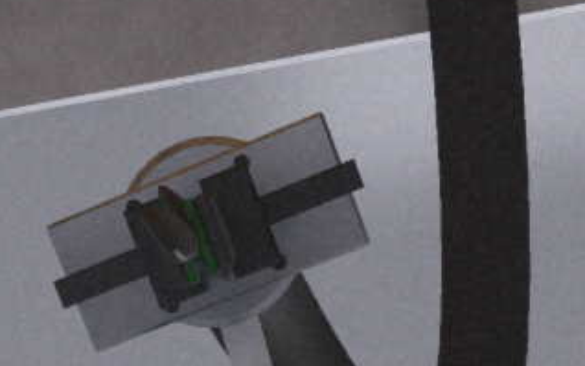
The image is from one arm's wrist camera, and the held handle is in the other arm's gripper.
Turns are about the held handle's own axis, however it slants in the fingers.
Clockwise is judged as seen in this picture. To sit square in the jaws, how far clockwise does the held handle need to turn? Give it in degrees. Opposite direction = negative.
15
